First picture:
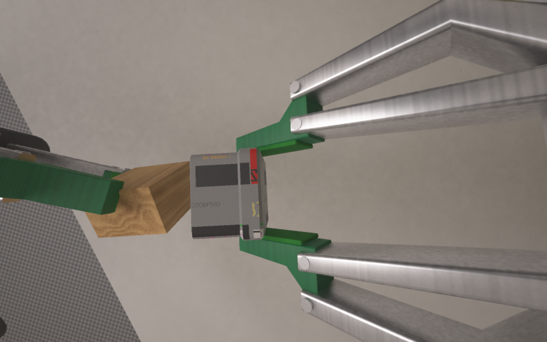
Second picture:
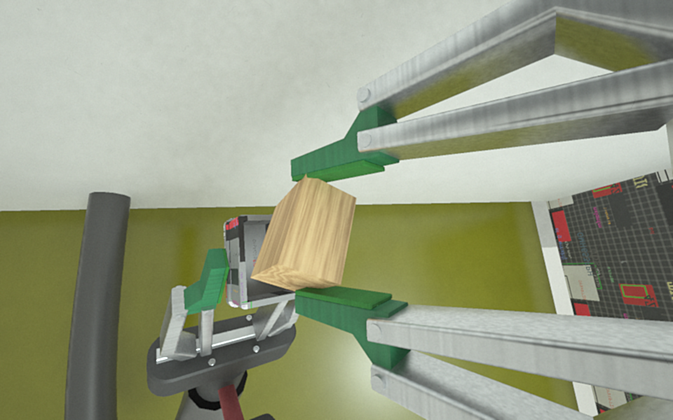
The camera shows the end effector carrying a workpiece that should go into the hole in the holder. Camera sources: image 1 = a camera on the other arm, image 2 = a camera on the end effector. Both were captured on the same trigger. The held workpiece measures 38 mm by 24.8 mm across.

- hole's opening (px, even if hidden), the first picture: (209, 194)
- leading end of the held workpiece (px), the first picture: (179, 192)
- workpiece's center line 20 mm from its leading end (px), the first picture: (147, 196)
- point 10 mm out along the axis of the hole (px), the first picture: (190, 195)
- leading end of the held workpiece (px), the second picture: (287, 247)
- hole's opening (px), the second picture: (272, 257)
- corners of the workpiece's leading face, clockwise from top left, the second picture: (275, 206), (317, 223), (299, 292), (250, 277)
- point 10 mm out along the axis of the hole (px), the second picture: (278, 257)
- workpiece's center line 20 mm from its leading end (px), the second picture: (303, 238)
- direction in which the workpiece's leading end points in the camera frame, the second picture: [-0.50, 0.33, 0.80]
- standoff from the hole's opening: 17.5 mm
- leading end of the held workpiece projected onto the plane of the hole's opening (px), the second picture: (274, 249)
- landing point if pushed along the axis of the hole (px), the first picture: (211, 191)
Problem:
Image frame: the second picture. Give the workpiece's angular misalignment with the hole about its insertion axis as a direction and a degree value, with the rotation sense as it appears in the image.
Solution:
clockwise 25 deg
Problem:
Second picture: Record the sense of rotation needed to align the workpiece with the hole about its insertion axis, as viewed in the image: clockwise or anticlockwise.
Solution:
anticlockwise
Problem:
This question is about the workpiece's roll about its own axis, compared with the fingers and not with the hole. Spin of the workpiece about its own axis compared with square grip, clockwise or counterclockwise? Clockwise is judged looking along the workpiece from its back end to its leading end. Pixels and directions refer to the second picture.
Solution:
clockwise
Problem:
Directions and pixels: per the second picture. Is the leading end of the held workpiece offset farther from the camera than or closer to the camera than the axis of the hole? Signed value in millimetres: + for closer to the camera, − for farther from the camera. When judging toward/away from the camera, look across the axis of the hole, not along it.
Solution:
-1.9
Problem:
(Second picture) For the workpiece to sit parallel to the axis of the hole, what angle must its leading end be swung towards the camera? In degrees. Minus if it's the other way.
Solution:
2
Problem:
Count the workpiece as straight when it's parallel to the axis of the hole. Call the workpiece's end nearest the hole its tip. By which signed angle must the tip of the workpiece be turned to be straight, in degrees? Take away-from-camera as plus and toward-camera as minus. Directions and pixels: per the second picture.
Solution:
-2°
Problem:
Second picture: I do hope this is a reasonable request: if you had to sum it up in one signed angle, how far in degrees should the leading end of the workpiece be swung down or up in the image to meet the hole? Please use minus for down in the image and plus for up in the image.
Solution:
+9°
